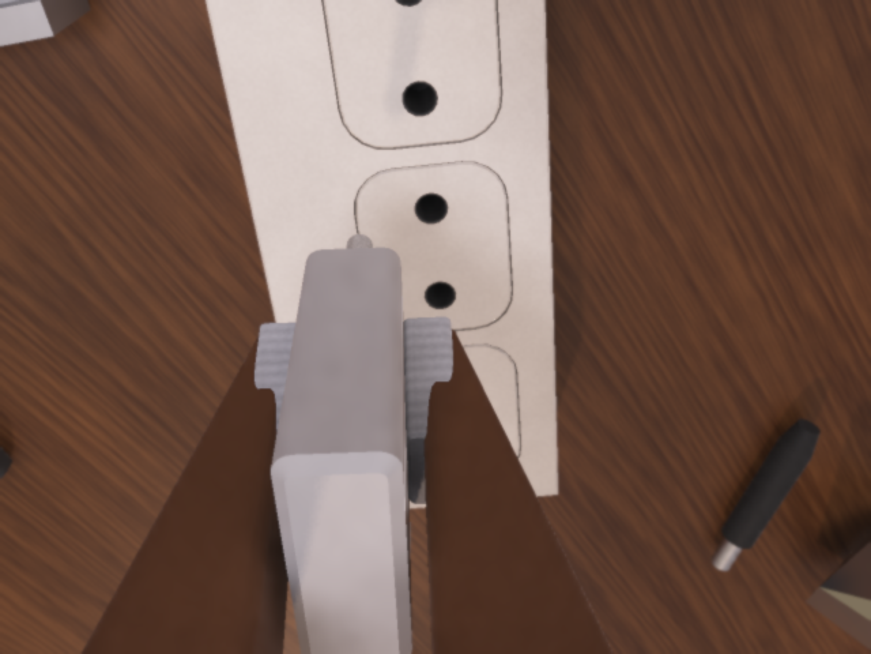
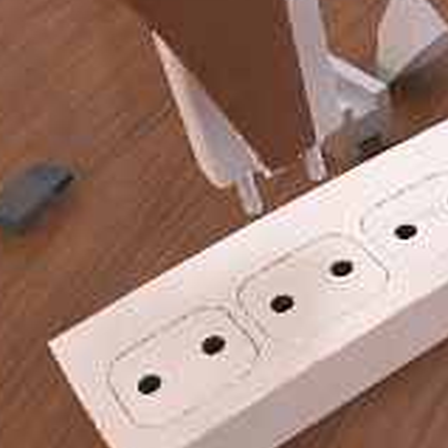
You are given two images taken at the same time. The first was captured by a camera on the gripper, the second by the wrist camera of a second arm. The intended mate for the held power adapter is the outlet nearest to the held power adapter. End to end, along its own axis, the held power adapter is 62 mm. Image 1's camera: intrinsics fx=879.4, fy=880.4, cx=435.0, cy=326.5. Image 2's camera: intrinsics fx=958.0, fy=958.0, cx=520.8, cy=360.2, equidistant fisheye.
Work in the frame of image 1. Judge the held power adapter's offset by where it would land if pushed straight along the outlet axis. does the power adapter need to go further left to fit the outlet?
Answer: no
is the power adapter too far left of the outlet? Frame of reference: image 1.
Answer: yes
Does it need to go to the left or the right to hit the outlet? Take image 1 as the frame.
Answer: right
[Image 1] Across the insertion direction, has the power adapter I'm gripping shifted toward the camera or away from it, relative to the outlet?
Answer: It has shifted toward the camera.
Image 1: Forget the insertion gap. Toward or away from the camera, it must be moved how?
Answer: Away from the camera
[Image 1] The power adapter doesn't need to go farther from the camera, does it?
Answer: Yes, it does.
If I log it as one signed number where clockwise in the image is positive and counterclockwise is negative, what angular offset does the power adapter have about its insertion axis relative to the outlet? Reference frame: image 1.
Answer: 4°
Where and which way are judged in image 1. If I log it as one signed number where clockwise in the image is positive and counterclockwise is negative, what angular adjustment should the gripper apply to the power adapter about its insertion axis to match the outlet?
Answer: -4°
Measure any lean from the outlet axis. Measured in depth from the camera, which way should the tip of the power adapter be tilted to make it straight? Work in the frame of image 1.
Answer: Away from the camera
